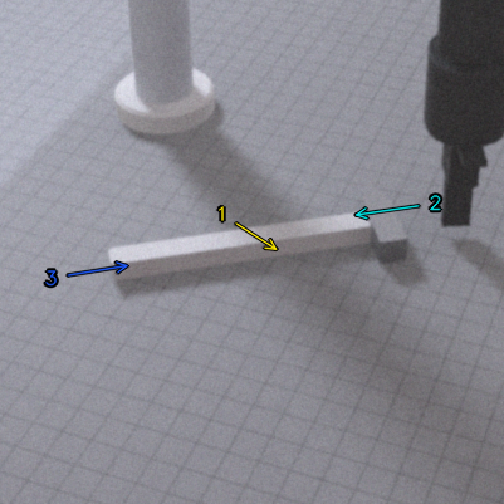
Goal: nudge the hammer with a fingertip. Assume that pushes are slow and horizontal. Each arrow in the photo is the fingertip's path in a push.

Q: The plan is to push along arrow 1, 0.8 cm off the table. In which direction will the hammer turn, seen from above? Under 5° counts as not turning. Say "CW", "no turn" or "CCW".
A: CCW
